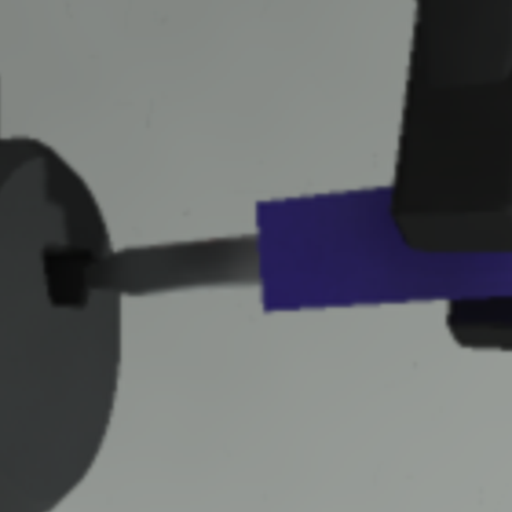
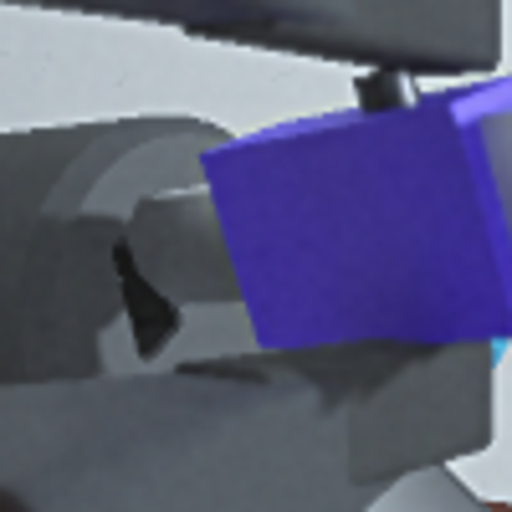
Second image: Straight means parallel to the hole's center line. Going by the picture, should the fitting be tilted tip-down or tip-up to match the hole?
tip-up
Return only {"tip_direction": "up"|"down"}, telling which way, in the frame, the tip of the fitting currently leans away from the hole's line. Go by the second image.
{"tip_direction": "down"}
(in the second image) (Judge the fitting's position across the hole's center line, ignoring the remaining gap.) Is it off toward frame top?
Yes
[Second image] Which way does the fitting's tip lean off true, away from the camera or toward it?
Away
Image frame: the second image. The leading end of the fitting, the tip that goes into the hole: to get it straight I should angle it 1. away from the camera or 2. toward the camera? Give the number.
2
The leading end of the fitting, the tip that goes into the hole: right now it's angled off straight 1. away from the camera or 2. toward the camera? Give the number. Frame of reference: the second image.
1
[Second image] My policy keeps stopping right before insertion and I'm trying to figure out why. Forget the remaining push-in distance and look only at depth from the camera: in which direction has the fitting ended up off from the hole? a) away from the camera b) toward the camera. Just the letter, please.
b
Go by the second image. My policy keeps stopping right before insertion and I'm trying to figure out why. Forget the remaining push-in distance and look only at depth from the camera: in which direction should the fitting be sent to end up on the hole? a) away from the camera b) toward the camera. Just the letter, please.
a
